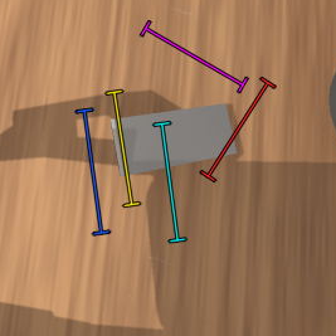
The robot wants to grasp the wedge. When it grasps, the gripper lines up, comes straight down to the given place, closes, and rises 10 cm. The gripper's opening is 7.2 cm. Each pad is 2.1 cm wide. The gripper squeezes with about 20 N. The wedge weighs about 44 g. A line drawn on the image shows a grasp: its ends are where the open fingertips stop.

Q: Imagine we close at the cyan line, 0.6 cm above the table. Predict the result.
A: A finger hits the wedge on the way in.
